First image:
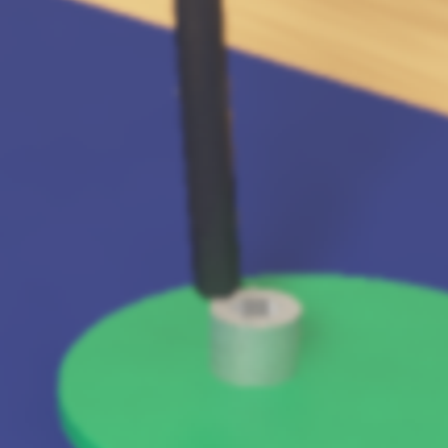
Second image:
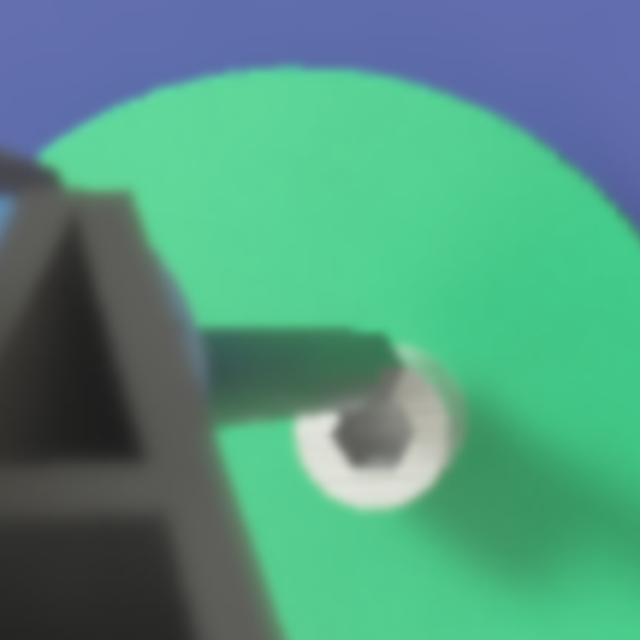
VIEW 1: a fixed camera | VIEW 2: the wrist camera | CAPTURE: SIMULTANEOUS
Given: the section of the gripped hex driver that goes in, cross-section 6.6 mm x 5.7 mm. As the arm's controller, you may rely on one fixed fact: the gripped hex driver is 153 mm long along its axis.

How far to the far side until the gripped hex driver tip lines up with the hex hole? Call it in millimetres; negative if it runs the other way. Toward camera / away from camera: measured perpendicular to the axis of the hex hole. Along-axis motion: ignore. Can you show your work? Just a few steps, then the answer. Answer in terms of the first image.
The first image: tip at (218, 292), hex hole at (255, 307)
The second image: tip at (366, 368), hex hole at (373, 432)
Let g be the gap along the axis, d the offset away from the first image's camera, and s the offset to the right in the first image
s ≈ -5.1 mm
In the first image it looks 1.9 mm out along the axis: 0.91 g + 0.42 d = 1.9
In the second image it looks -4.4 mm across the axis (down is positive): 0.89 d + 0.45 s = -4.4
Solving: g = 3.2 mm, d = -2.4 mm
=> 2.4

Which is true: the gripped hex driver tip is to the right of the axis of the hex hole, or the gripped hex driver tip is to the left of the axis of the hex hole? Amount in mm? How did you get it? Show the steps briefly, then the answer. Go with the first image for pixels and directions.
Tip at (218, 292), hex hole at (255, 307)
Gap along the axis ≈ 3.2 mm
Pushed straight in, it lands at (217, 313)
Its miss has a component of 38.0 px left
Scale that way ≈ 7.41 px/mm
Offset = 38.0 / 7.41 = 5.1 mm
=> 5.1 mm left

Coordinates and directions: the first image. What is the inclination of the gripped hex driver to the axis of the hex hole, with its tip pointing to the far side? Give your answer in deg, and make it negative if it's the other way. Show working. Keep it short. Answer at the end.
If it were straight, the gripped hex driver would be seen about 66° from end-on
It's seen about 62° from end-on
Its back end leans 66 - 62 = 4° to the near side, so its tip points to the far side
=> 4

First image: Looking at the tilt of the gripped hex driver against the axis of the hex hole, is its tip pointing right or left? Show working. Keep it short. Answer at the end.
Tip at (218, 292)
30 mm back along its center line: (204, 86)
If it were straight, that would be at (224, 80)
The difference has a component of 20.1 px left
At about 7.78 px/mm, that's 20.1 / 7.78 = 2.6 mm
Its back end leans asin(2.6 / 30) = 5° that way, so its tip points right
=> right
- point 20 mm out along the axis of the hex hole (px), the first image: (260, 170)
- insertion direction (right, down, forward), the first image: [0.01, 0.88, 0.47]
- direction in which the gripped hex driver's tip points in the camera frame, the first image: [0.10, 0.85, 0.51]
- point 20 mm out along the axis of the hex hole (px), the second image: (321, 471)
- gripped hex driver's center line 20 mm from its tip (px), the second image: (307, 371)
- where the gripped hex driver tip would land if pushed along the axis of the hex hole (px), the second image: (374, 363)

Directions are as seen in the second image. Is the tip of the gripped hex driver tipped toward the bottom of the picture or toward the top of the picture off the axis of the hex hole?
down

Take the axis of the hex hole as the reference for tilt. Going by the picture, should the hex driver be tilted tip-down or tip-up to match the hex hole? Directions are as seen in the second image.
tip-up
